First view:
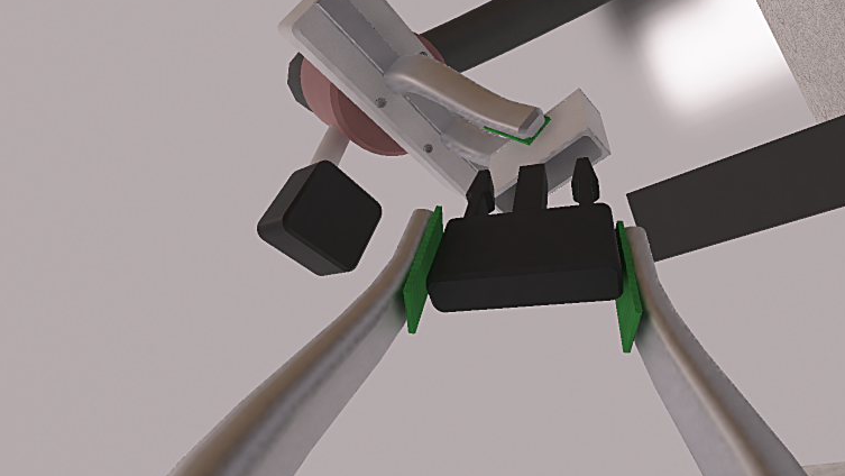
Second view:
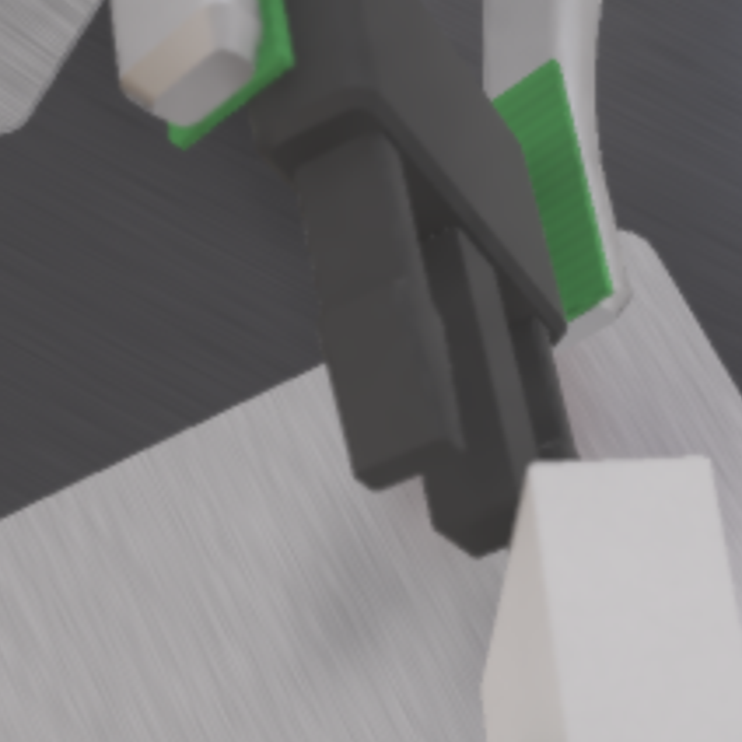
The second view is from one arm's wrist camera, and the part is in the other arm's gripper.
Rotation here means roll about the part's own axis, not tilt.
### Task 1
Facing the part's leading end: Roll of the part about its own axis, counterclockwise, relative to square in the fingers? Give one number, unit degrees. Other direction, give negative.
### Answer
-13

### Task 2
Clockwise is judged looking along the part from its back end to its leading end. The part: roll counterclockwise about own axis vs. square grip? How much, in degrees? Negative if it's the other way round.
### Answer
13

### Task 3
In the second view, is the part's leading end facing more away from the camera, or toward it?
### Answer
Toward

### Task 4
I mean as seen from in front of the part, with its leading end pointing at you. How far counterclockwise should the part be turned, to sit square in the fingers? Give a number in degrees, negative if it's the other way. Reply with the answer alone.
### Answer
13
